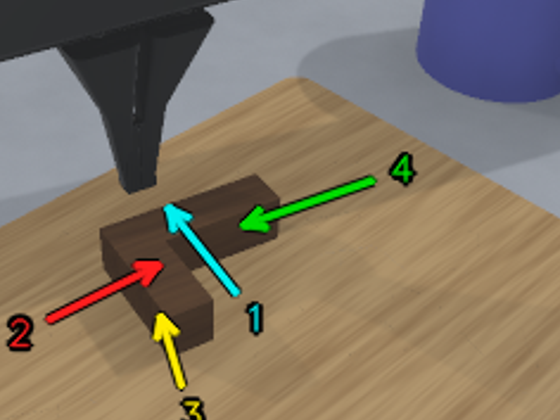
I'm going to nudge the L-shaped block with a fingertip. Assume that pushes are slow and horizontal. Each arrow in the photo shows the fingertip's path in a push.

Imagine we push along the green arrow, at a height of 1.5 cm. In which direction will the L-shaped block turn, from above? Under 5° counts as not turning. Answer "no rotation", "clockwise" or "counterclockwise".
no rotation
